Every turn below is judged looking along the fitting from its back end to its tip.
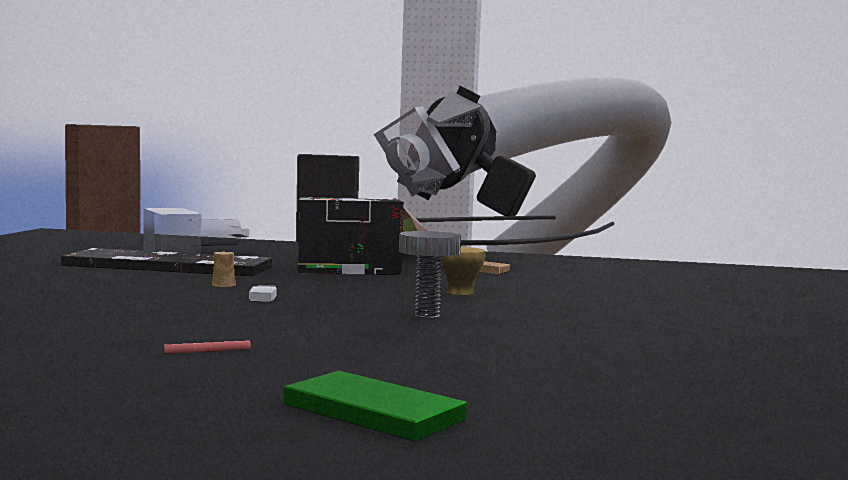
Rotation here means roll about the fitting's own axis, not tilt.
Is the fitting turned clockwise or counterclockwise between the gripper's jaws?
counterclockwise
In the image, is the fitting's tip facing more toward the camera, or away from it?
toward
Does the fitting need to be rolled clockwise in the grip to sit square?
yes
